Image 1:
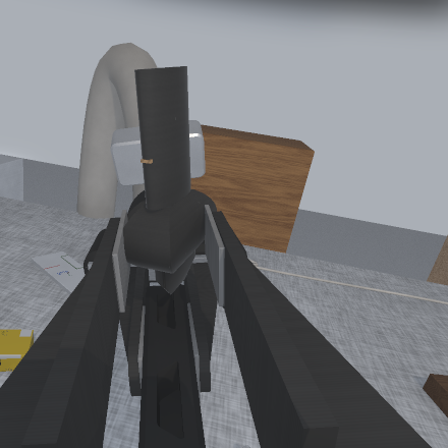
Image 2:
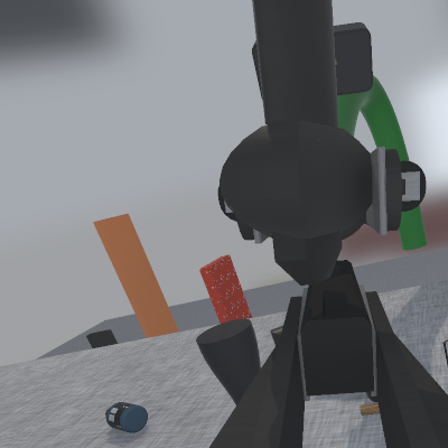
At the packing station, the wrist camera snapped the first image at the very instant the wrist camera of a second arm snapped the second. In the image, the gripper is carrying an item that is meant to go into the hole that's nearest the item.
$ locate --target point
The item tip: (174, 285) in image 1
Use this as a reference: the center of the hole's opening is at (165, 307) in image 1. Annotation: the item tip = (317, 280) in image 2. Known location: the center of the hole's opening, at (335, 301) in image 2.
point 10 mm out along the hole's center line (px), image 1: (164, 287)
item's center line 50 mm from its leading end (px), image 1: (168, 172)
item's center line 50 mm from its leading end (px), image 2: (302, 85)
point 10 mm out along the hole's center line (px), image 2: (332, 268)
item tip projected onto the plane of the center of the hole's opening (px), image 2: (319, 306)
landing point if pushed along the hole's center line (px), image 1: (175, 300)

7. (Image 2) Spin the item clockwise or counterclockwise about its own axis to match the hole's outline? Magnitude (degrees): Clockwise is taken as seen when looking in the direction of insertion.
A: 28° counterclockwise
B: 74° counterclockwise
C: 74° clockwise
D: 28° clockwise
A

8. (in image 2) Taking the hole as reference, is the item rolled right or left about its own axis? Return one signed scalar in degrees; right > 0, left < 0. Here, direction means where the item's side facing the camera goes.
-28

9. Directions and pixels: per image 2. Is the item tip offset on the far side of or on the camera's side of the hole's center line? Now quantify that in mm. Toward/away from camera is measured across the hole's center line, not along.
camera's side, 4.4 mm

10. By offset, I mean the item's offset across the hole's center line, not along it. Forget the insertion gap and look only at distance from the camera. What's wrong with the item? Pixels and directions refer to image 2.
Too close to the camera.
